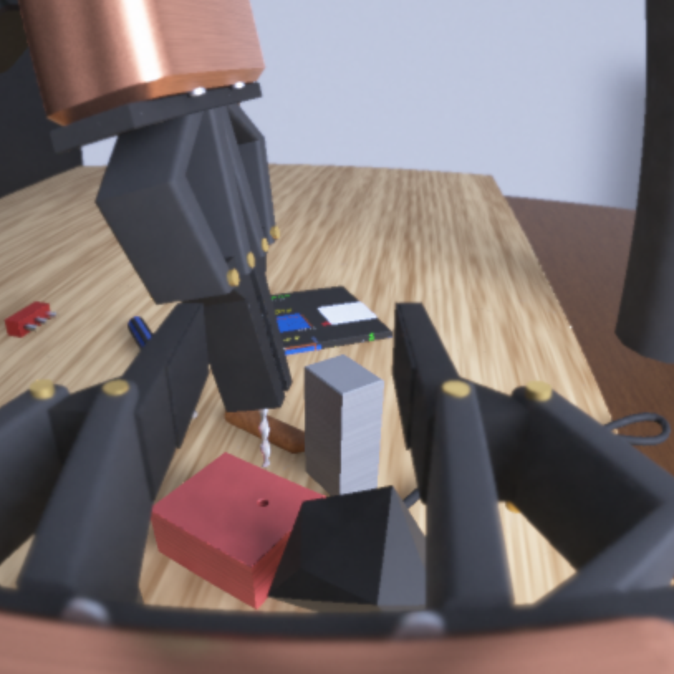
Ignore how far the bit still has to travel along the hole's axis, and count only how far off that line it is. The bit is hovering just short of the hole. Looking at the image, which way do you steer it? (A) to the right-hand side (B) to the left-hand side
B
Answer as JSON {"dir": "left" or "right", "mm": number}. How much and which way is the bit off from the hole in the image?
{"dir": "right", "mm": 2.1}
